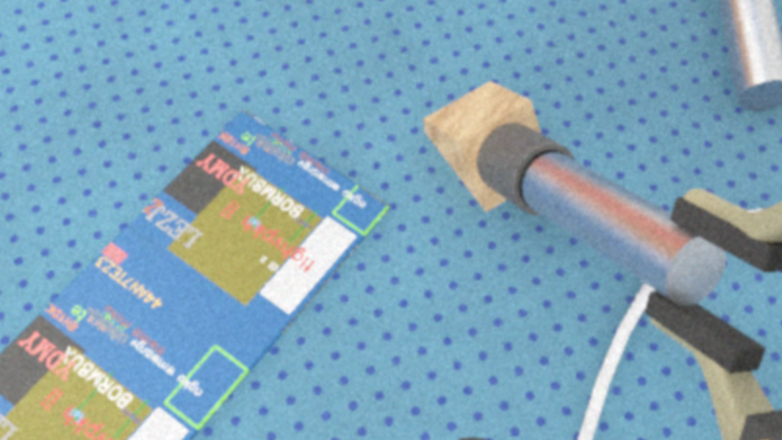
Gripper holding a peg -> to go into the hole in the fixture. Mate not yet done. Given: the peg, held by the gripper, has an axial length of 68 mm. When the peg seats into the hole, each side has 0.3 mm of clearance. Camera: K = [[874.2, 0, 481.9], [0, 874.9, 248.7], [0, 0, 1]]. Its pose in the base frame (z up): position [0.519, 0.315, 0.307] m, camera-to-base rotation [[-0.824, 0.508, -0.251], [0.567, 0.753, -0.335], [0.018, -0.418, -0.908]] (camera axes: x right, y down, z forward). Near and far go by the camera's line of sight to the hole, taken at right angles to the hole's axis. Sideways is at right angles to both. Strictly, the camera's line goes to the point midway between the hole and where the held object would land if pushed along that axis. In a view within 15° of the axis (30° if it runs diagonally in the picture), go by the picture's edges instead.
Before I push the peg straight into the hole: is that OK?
Not yet. Shift the peg 1.3 mm to the far side. Then push it straight in.

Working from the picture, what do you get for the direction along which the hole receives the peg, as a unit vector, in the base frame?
[0.00, -0.83, -0.56]

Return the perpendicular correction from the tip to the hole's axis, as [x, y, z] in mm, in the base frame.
[-0.8, 0.6, -0.9]

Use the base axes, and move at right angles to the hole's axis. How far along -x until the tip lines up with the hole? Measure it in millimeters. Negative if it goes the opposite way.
0.8

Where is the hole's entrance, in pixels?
(545, 179)

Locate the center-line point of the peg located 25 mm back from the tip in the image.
(596, 210)

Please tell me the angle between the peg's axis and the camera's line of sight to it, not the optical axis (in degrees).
39°

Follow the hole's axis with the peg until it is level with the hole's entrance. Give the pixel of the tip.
(542, 178)
